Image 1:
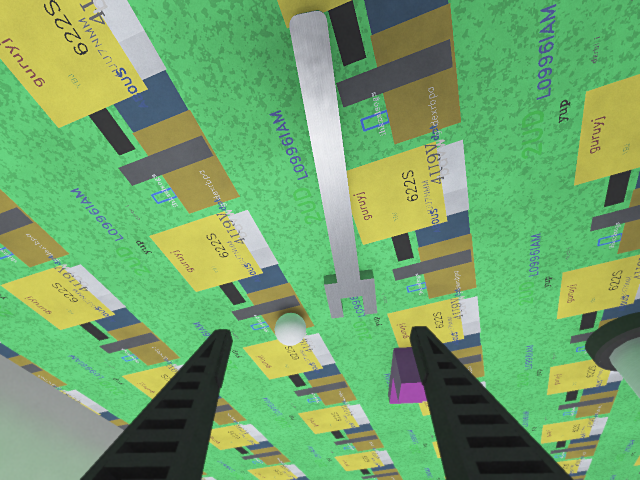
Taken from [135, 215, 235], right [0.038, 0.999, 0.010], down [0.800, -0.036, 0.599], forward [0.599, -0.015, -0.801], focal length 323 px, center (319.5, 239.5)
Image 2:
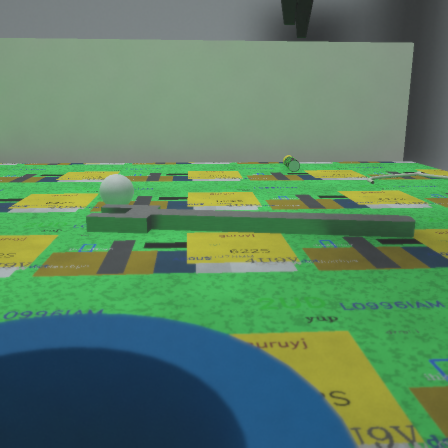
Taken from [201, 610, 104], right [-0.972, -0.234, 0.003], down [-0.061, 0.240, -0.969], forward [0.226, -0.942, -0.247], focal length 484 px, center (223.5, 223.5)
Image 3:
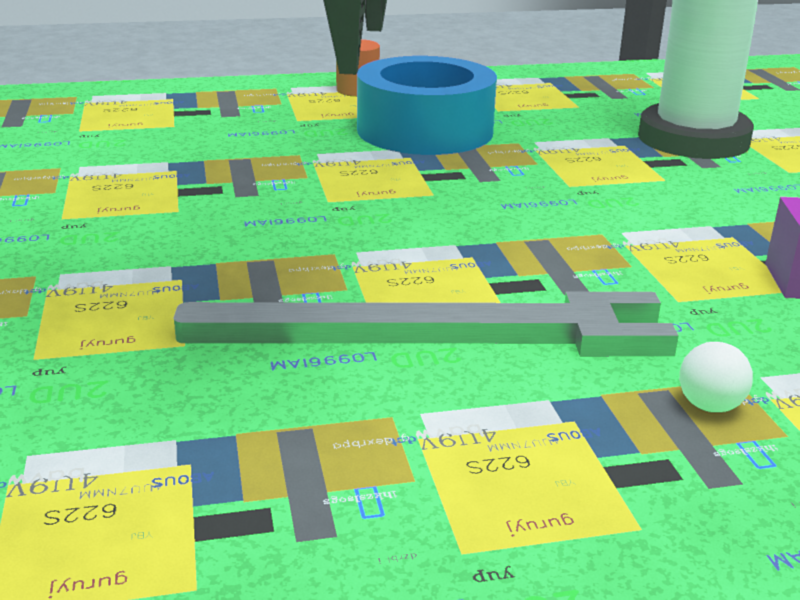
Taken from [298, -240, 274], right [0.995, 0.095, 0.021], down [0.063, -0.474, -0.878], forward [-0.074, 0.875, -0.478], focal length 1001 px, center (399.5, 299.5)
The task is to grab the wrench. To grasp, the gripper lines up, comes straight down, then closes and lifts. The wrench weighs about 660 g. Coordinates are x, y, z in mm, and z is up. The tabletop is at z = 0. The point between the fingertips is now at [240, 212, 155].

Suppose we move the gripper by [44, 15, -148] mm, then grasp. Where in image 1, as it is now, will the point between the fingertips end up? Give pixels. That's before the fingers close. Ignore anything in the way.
[339, 219]

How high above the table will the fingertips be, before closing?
8 mm

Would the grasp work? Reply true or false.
true
